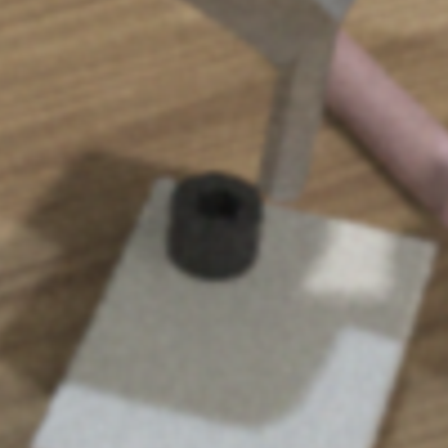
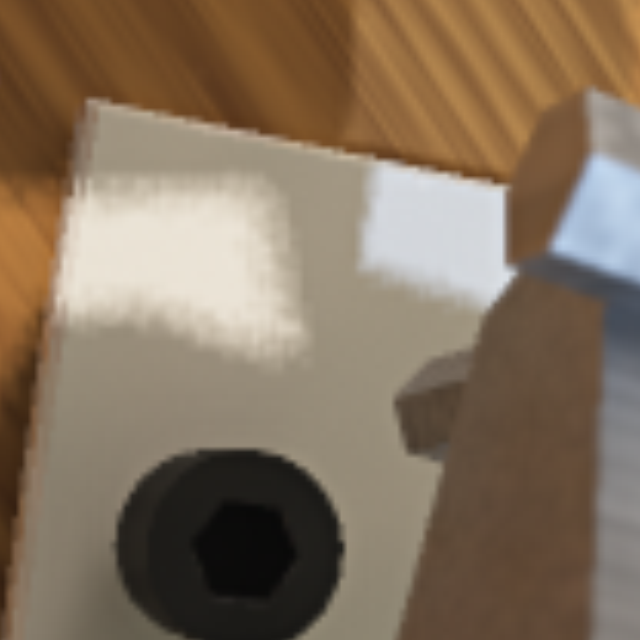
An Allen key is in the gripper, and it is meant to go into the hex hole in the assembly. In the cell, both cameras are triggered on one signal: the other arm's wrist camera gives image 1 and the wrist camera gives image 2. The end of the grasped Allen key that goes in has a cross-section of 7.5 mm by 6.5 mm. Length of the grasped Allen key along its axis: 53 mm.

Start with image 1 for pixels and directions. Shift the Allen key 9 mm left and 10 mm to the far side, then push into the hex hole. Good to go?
No. Tilt the Allen key's back end 3 deg left, pivoting on its tip. Twist it 9 deg counterclockwise, as seen from its back end. Then make that move, and guide it straight in.
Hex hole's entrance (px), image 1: [217, 202]
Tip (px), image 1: [279, 188]
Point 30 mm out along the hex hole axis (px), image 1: [233, 47]
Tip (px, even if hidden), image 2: [440, 414]
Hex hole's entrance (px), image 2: [246, 551]
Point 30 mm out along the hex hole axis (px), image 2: [408, 578]
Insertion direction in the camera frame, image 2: [-0.39, 0.15, 0.91]
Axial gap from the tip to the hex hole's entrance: 13 mm
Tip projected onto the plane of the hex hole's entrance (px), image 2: [368, 419]
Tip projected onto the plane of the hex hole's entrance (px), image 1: [271, 253]
